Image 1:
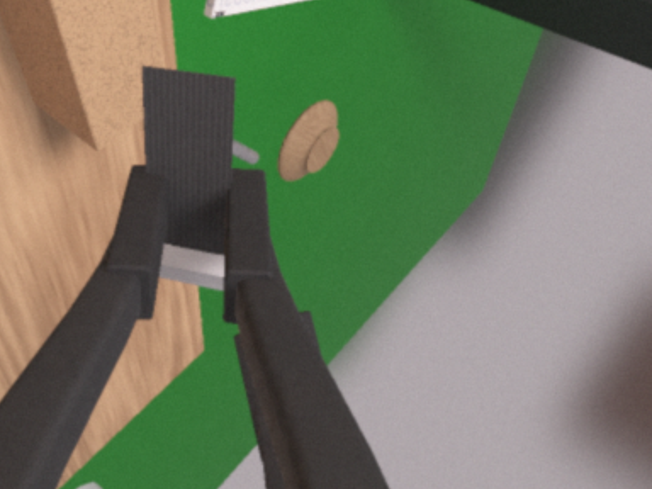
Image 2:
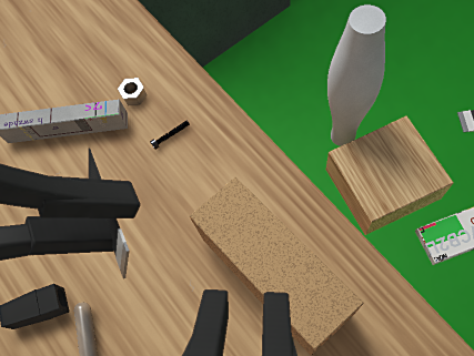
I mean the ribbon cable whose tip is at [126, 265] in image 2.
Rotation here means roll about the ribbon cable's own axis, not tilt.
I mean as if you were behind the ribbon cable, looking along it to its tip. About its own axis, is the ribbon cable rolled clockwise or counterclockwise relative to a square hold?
Clockwise
